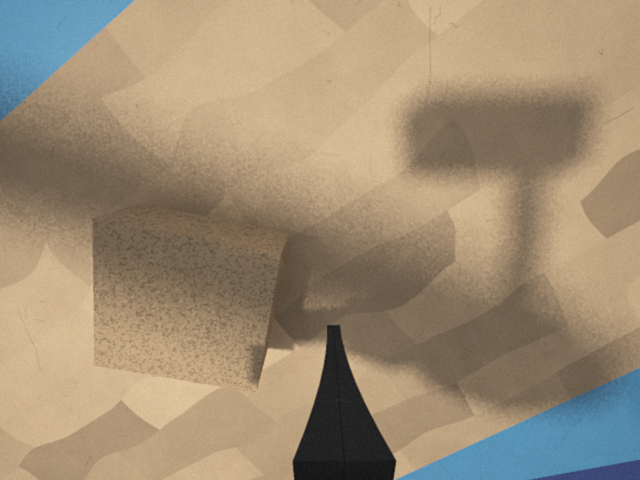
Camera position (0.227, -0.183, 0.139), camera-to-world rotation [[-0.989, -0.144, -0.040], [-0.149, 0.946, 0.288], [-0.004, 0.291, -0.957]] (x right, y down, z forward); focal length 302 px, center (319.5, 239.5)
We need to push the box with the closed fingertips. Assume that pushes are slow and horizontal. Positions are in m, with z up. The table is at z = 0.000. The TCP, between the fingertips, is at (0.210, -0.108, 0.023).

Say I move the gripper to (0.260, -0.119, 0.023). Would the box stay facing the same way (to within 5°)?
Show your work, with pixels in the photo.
The push goes from (333, 330) to (220, 292).
In the photo, it goes mostly left.
The center of mass is at (196, 295). Projected to the push's height, it's at (189, 304).
The push's line passes above the center of mass.
Pushing left, above the center of mass, turns it counterclockwise.
Answer: No.

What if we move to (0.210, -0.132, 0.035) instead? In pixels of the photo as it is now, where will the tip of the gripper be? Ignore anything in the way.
(344, 294)

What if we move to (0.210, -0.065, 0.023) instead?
(318, 406)

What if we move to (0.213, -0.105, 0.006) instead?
(325, 314)
